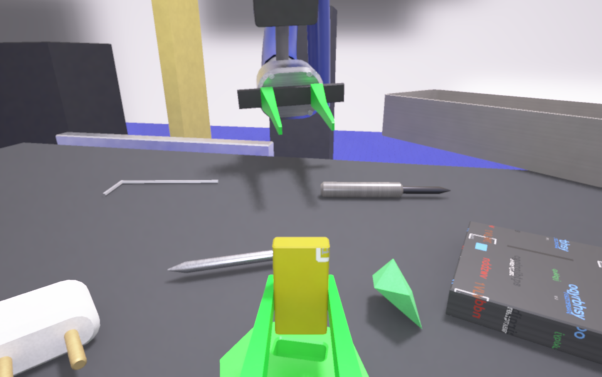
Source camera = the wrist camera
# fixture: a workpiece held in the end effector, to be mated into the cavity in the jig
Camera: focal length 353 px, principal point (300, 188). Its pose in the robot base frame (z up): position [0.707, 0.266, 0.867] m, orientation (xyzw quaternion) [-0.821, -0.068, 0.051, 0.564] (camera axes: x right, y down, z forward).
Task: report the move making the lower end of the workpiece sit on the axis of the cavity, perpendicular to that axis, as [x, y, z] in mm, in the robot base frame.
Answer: [-0.6, 0.9, 0.0]
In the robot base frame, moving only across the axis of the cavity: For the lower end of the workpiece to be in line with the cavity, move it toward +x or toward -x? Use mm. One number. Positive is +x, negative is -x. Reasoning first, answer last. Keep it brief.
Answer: Move to the right ≈ -0.4 mm, along [0.98, 0.18, 0.00]
Move away from the viewer ≈ 1.0 mm, along [-0.18, 0.98, 0.00]
x: -0.4 × 0.98 + 1.0 × -0.18 = -0.6 mm
Final answer: -0.6
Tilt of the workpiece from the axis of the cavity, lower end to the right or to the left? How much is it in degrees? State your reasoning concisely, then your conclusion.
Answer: Lower end at (300, 328)
30 mm back along its center line: (300, 246)
If it were straight, that would be at (300, 247)
The difference has a component of 0.7 px to the right
At about 3.38 px/mm, that's 0.7 / 3.38 = 0.2 mm
Its rear end leans asin(0.2 / 30) = 0° that way
Final answer: 0°
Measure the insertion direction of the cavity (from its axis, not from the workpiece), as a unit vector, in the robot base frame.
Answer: [0.00, 0.00, -1.00]
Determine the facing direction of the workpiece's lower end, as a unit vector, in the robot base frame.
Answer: [0.00, -0.03, -1.00]
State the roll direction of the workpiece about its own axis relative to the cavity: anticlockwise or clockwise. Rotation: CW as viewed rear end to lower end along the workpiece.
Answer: Anticlockwise
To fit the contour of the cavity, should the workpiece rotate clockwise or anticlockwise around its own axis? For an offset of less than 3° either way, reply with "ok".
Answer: Clockwise
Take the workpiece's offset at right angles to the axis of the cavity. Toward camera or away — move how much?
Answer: 1.0 mm away from the camera.
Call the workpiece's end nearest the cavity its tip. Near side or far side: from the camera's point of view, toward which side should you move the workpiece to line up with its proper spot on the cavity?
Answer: Far side
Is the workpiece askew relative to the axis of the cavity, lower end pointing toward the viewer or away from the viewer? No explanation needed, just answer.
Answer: Toward
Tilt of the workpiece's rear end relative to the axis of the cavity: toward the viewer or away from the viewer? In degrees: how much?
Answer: 2° away
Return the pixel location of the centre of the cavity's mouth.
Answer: (299, 348)
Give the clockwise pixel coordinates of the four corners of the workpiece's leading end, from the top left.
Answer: (277, 322), (324, 322), (325, 334), (276, 334)
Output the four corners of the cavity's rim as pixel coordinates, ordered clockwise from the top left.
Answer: (277, 337), (326, 343), (324, 360), (271, 353)
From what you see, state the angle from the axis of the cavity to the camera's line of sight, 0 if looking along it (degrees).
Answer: 45
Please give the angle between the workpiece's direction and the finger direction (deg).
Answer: 90
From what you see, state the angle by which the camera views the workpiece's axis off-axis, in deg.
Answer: 49
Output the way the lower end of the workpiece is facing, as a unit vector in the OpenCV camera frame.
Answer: [0.00, 0.94, 0.33]
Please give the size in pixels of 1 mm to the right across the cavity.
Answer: 3.0
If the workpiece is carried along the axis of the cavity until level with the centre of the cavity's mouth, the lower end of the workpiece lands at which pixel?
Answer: (301, 351)
